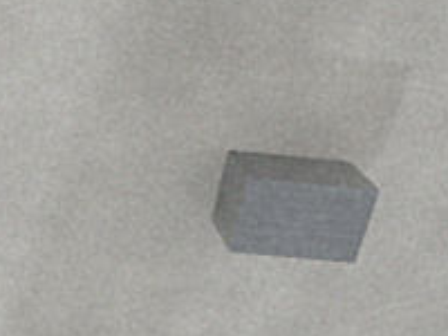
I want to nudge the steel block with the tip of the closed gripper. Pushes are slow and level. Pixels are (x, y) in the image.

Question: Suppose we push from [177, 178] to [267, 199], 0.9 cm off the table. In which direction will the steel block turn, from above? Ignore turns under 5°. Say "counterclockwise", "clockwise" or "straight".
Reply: straight
